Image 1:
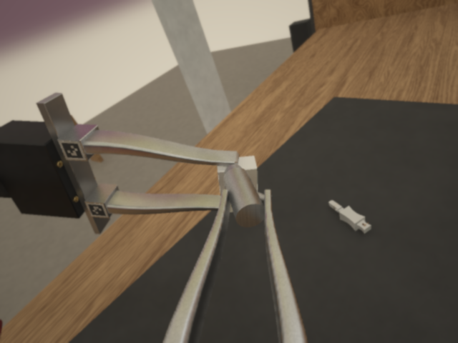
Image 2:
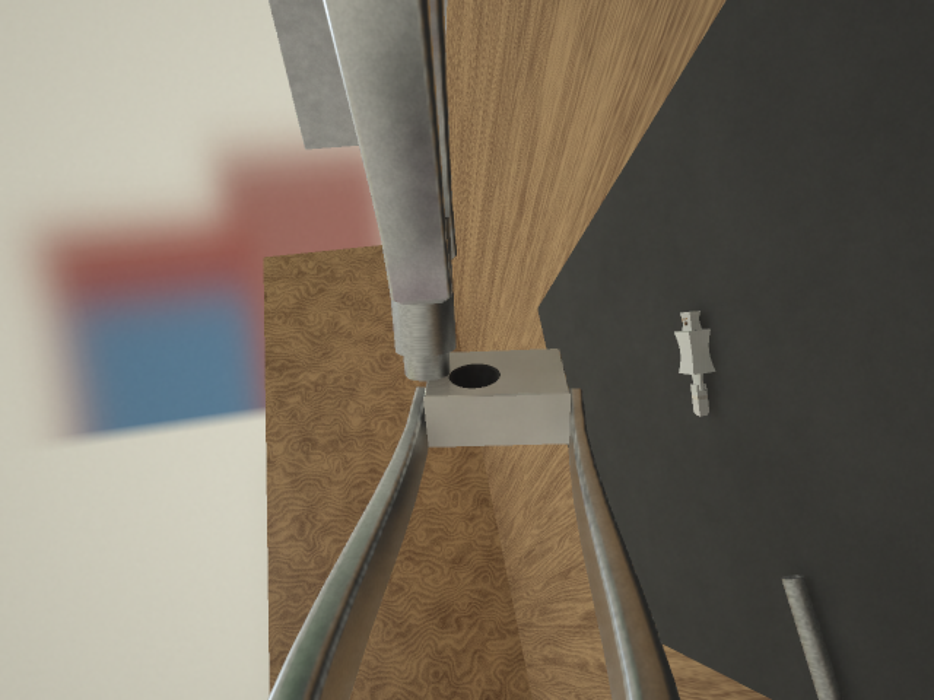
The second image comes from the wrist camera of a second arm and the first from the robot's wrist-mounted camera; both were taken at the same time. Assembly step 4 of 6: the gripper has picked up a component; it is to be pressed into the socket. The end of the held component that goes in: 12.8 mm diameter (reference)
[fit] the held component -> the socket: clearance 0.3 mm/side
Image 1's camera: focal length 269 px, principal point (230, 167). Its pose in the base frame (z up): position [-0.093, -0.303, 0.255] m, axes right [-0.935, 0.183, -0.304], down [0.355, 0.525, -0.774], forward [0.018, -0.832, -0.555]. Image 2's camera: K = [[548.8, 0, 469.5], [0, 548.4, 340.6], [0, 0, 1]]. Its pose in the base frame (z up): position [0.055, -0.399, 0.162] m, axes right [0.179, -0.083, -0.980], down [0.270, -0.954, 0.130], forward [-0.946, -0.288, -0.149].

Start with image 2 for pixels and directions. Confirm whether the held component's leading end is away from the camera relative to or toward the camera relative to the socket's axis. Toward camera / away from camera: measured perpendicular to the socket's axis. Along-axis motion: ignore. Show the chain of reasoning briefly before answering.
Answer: Image 2: tip at (427, 374), socket at (474, 375)
Image 1: tip at (233, 171), socket at (235, 185)
Let g be the gap along the axis, d the offset away from image 2's camera, and s the offset to the right in image 2
s ≈ -13.0 mm
In image 2 it looks 1.3 mm out along the axis: 0.88 g + 0.47 d + 0.02 s = 1.3
In image 1 it looks -0.2 mm across the axis (right is positive): 1.0 d + 0.1 s = -0.2
Solving: g = 1.2 mm, d = 1.1 mm
So: away
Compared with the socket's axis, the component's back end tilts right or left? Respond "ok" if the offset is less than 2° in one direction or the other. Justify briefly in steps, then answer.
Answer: Tip at (427, 374)
10 mm back along its center line: (425, 339)
If it were straight, that would be at (424, 341)
The difference has a component of 0.8 px right
At about 3.66 px/mm, that's 0.8 / 3.66 = 0.2 mm
Its back end leans asin(0.2 / 10) = 1° that way, so its tip points left
So: ok
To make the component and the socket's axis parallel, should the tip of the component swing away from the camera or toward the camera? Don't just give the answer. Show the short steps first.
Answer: If it were straight, the component would be seen about 62° from end-on
It's seen about 72° from end-on
Its back end leans 72 - 62 = 10° away from the camera, so its tip points toward the camera
So: away
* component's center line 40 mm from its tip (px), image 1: (249, 212)
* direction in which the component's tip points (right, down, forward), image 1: [-0.22, -0.55, 0.81]
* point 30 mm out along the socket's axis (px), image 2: (468, 272)
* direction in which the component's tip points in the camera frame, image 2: [0.05, 0.97, 0.26]
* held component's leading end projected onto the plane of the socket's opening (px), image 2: (428, 377)
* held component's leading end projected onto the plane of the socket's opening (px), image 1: (233, 170)
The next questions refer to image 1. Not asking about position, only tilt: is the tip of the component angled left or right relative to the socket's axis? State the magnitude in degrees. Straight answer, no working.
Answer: left, 10°
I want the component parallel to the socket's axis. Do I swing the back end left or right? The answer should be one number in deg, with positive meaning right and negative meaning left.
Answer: -10
